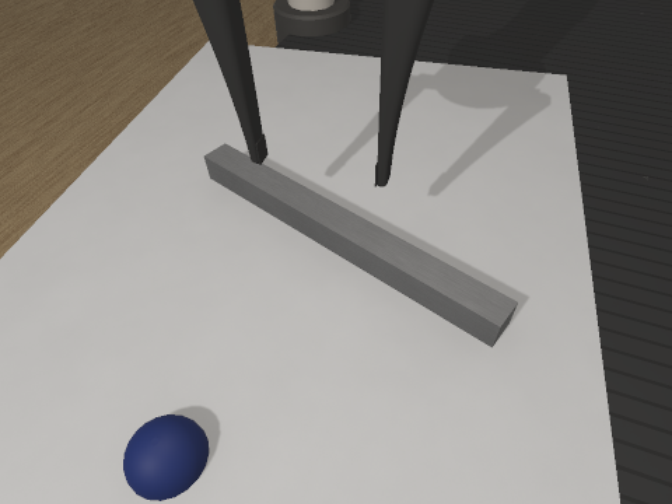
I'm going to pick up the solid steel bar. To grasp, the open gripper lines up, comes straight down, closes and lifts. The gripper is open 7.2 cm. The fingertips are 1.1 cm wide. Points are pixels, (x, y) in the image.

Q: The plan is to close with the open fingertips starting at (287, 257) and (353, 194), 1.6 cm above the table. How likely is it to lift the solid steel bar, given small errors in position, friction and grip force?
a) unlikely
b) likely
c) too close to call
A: b
